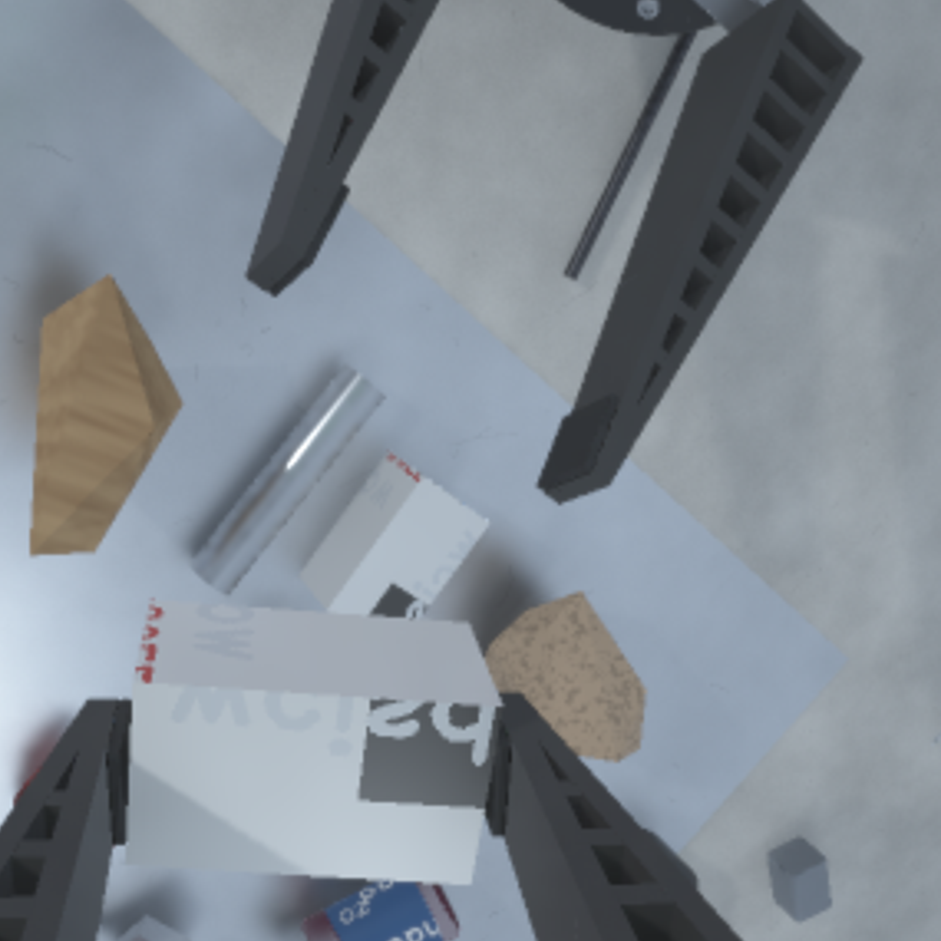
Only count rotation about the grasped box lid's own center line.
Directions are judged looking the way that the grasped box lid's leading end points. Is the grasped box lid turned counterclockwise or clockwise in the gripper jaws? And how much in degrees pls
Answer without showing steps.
clockwise, 5°
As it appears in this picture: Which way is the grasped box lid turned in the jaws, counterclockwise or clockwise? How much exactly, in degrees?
clockwise, 5°
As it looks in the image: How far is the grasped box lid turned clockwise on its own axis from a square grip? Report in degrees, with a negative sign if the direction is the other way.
5
